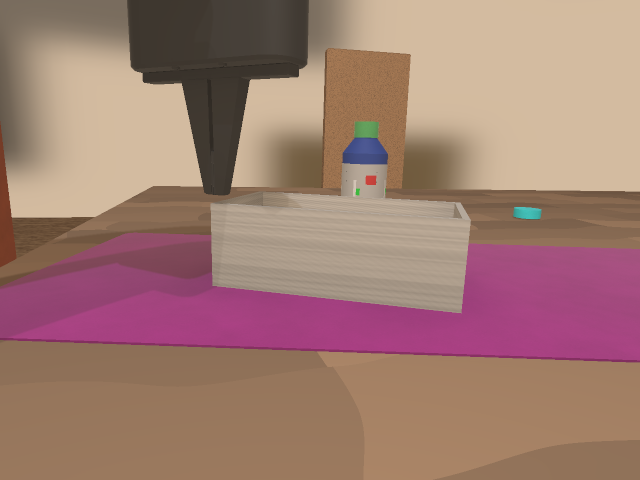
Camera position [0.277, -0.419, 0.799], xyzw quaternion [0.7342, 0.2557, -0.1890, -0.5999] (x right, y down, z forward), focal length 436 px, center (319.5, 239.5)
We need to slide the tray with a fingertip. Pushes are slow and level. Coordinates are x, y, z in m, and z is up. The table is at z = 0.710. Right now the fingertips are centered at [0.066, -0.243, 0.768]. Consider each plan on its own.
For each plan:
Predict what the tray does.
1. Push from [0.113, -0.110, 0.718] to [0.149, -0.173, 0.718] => It slides, and turns clockwise by about 30° (seen from above).
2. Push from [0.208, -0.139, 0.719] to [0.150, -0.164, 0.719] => It slides along with almost no turn.
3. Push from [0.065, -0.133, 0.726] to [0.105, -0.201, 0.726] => It slides, and turns counterclockwise by about 25° (seen from above).
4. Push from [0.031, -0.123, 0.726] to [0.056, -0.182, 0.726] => It slides, and turns counterclockwise by about 15° (seen from above).
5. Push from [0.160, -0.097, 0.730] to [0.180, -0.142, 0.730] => It slides, and turns clockwise by about 15° (seen from above).
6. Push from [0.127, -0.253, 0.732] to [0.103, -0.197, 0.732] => It slides, and turns clockwise by about 20° (seen from above).
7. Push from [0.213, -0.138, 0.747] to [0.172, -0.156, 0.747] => It slides along with almost no turn.
